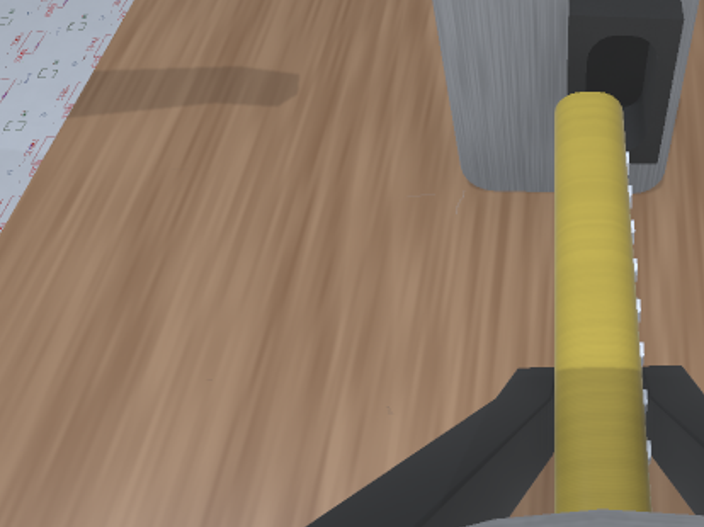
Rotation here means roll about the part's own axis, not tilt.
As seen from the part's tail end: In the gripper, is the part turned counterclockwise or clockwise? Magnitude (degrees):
counterclockwise, 0.2°
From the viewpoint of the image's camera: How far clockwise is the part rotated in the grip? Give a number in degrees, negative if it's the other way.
-0.2
